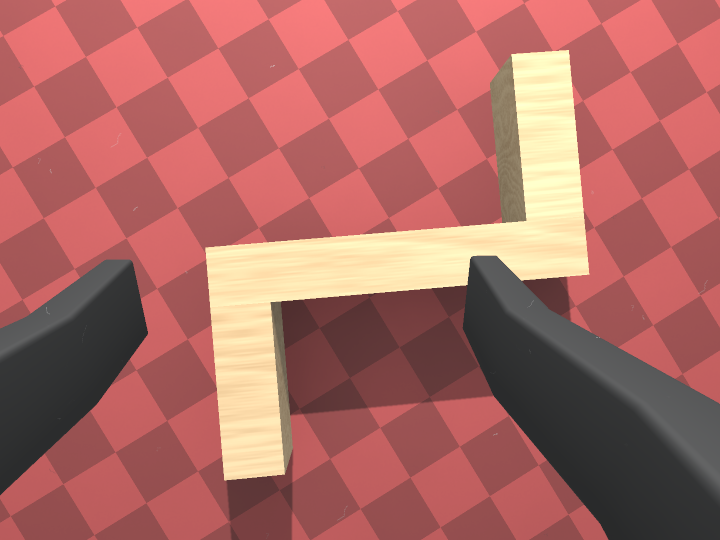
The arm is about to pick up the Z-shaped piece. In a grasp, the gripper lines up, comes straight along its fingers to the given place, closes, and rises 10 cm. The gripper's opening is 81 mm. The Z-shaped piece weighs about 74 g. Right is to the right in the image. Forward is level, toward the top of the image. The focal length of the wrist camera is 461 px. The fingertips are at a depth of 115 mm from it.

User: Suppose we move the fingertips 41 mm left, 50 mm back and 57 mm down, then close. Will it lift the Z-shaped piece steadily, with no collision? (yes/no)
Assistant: yes
